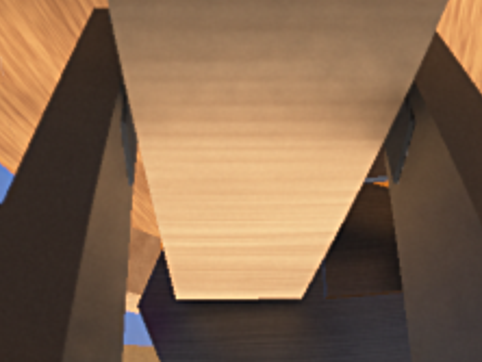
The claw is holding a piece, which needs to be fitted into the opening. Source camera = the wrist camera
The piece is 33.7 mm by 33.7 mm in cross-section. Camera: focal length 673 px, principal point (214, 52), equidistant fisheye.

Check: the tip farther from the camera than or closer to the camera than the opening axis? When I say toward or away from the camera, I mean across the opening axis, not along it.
closer

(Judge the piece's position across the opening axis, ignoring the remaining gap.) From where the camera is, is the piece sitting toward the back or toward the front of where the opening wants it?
front
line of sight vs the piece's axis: 18°
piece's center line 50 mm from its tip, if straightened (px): (227, 171)
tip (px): (238, 240)

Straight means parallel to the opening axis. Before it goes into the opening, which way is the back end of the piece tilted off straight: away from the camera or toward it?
The back end is tilted 2° away from the camera.

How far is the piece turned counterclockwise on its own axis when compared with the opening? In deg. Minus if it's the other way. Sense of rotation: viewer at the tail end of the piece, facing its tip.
-1
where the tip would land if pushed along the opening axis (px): (239, 249)

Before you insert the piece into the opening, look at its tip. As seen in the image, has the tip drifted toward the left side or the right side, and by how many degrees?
The left side, 4 degrees

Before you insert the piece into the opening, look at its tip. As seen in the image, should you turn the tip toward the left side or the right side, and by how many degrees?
The right side, 4 degrees
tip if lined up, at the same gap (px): (386, 224)
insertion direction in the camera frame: [0.08, 0.54, 0.84]
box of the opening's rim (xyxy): [318, 176, 445, 295]

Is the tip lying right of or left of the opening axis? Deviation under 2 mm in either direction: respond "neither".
left

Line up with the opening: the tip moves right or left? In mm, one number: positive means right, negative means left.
40.0
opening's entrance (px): (381, 234)
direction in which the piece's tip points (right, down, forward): [0.00, 0.55, 0.83]
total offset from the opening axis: 41.8 mm
